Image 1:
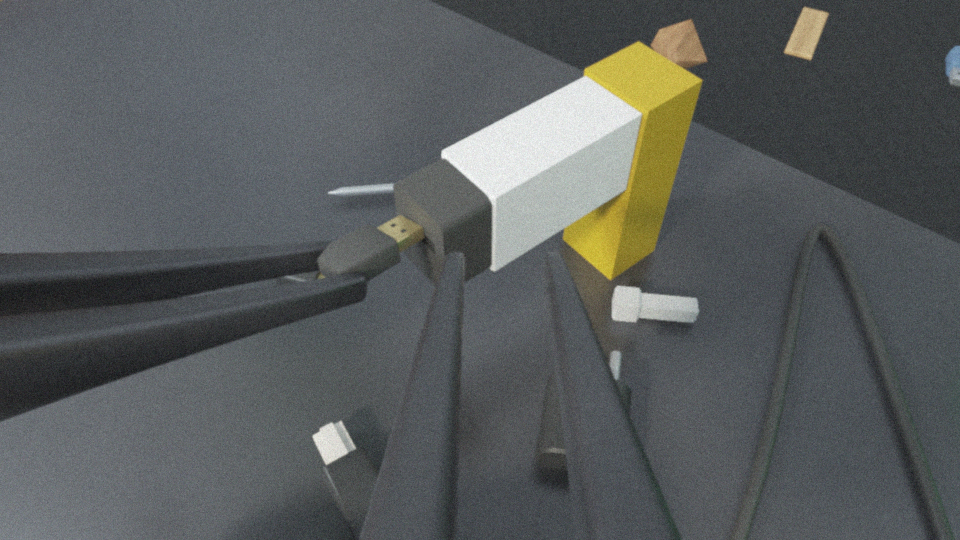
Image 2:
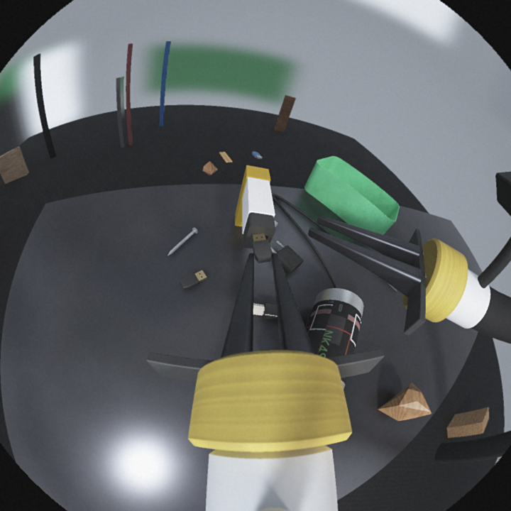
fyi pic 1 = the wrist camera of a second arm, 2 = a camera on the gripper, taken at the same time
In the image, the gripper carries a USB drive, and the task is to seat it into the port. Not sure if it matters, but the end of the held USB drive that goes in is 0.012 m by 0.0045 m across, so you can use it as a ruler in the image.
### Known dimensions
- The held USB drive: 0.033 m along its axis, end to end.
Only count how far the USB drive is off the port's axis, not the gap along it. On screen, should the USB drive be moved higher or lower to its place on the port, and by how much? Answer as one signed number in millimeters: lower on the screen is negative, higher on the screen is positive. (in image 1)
-5.4 mm
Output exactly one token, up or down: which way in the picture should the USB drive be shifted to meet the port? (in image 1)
down
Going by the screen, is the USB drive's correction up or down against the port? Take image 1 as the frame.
The correction is down on the screen.
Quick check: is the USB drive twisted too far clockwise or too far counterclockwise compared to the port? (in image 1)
counterclockwise
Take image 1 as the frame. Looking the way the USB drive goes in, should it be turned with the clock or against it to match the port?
With it
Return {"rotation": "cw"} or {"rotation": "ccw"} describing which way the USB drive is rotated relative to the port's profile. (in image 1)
{"rotation": "ccw"}
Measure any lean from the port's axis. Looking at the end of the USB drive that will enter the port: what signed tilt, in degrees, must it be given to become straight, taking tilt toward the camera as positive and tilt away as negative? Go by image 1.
8°
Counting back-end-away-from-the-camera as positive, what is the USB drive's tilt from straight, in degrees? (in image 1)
-8 degrees
